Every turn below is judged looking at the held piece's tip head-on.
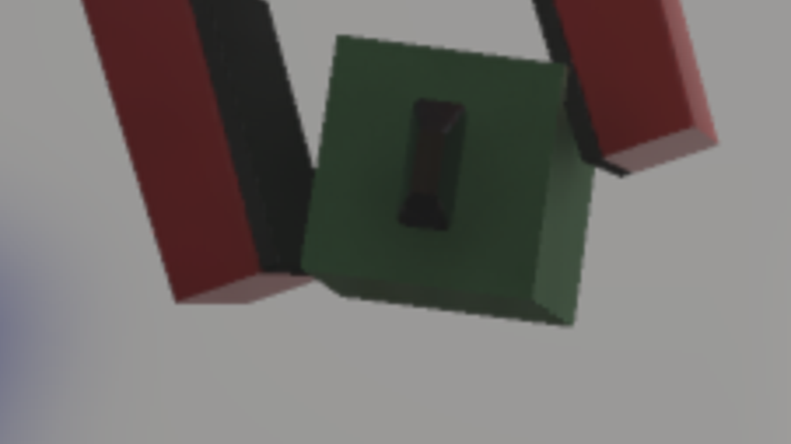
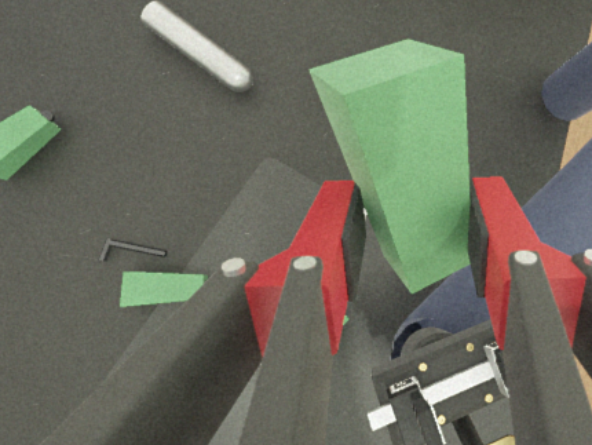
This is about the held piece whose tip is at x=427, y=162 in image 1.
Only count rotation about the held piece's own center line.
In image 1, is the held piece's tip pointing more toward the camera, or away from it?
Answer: toward
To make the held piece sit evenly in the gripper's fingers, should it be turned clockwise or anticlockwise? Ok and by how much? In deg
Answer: anticlockwise, 25.7 deg
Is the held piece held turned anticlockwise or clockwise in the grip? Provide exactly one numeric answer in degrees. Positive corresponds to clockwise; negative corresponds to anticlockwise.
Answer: +25.7
